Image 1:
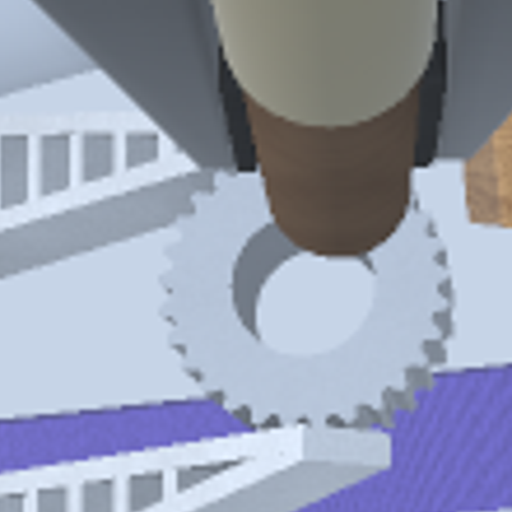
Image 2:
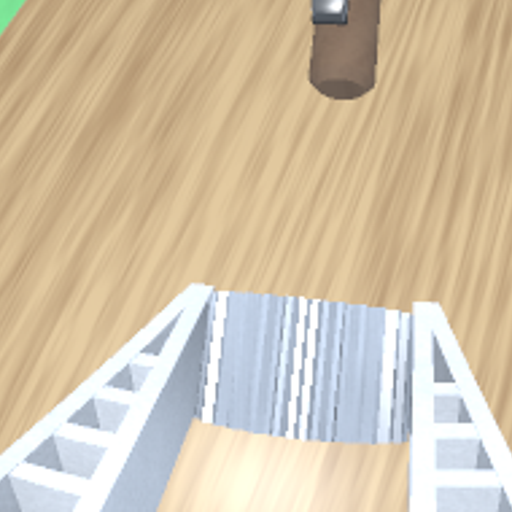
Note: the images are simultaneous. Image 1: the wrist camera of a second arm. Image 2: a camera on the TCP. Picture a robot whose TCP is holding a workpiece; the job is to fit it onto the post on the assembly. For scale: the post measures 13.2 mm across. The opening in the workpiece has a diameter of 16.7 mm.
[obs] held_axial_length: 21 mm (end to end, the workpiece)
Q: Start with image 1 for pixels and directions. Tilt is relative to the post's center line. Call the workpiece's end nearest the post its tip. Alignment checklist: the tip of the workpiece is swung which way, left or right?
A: left

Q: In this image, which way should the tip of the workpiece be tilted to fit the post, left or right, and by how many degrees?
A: Right, 4 degrees

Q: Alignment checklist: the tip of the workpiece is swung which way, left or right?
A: left

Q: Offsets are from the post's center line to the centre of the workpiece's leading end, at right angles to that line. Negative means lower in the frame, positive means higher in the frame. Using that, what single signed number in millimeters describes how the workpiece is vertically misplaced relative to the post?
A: +0.8 mm

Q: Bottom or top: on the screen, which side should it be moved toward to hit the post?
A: bottom

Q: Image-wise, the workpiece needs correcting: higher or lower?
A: Lower

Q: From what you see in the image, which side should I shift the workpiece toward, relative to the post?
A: The right

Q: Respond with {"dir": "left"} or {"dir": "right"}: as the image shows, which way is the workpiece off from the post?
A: {"dir": "left"}

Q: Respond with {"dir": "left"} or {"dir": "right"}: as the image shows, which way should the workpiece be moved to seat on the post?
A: {"dir": "right"}
